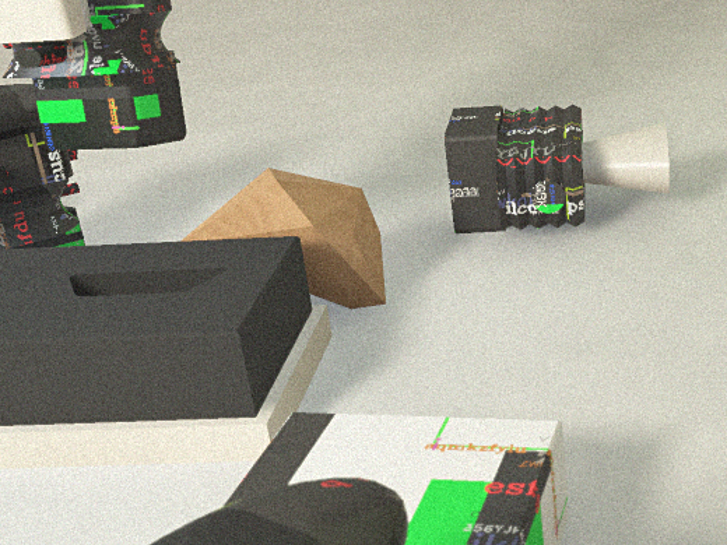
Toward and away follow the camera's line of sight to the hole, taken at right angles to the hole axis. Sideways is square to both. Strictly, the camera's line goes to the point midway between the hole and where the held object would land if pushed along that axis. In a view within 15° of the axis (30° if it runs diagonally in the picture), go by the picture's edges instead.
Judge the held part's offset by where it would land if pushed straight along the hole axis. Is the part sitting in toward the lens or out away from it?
out
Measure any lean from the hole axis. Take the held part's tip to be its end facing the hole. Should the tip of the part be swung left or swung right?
It should be swung right.
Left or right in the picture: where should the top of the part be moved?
Left
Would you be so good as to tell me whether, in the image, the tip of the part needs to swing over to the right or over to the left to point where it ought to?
It needs to swing 3° over to the right.
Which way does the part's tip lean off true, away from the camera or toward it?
Toward
